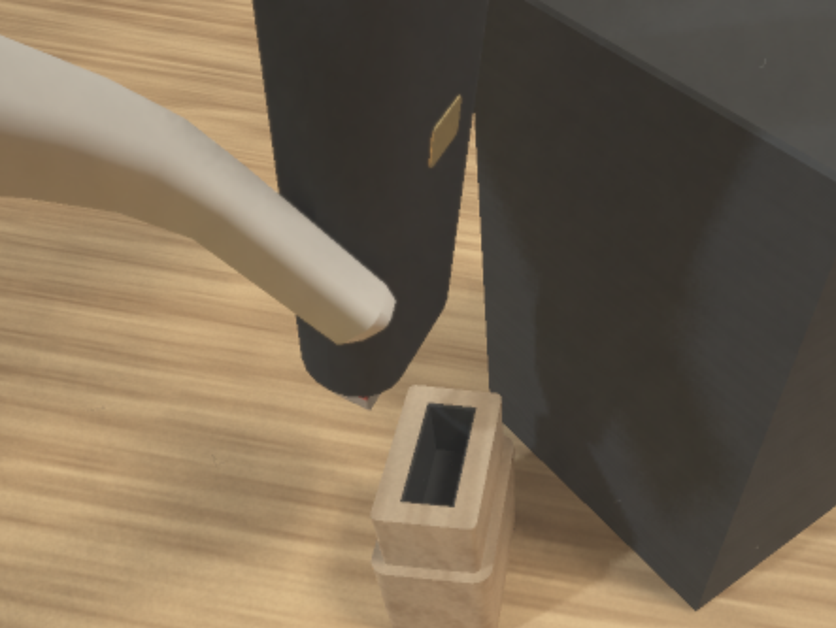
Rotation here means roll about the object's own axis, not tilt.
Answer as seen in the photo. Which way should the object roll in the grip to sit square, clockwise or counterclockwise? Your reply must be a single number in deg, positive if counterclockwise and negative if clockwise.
+14

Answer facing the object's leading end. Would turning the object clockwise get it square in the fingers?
yes

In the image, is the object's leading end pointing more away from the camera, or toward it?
away

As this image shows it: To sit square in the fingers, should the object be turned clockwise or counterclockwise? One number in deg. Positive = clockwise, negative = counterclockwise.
-14
